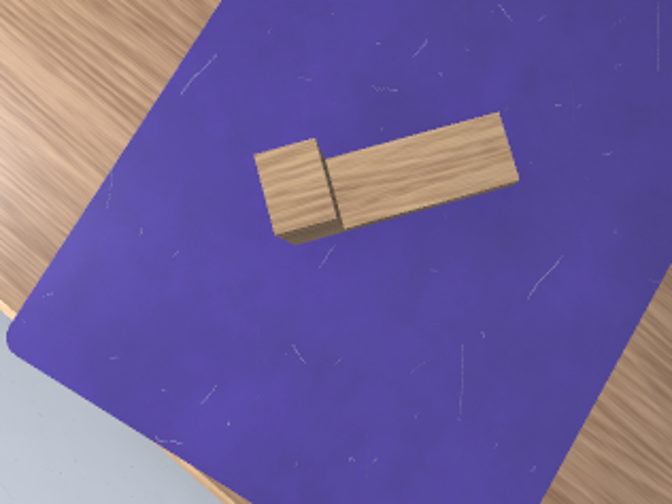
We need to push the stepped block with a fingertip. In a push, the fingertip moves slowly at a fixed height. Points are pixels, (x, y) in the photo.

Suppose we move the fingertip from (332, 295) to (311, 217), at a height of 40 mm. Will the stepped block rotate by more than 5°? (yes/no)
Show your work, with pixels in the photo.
In the photo, it goes mostly up.
The center of mass is at (358, 185). Projected to the push's height, it's at (355, 175).
The push's line passes left of the center of mass.
Pushing up, left of the center of mass, turns it clockwise.
Answer: yes
